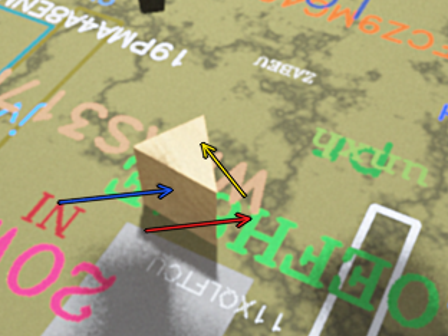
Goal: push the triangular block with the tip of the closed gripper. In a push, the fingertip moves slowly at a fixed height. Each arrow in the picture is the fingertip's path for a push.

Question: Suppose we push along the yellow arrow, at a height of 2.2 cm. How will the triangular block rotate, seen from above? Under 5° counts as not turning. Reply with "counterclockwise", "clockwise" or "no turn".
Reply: counterclockwise
